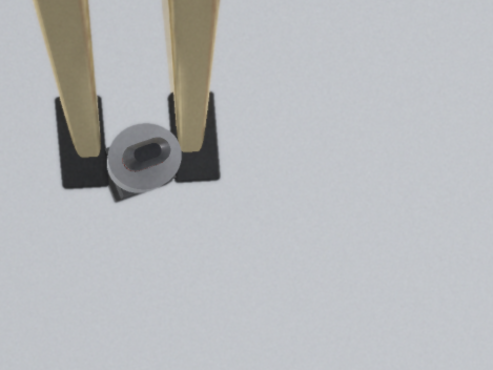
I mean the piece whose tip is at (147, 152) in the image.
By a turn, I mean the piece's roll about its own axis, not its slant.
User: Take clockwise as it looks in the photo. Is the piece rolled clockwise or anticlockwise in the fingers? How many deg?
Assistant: anticlockwise, 16.5°
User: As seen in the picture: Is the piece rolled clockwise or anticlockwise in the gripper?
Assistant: anticlockwise
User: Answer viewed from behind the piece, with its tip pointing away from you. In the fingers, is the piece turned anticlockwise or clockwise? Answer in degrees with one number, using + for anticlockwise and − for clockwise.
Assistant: -16.5
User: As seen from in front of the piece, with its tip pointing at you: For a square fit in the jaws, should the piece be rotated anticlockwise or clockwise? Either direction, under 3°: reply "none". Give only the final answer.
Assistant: clockwise
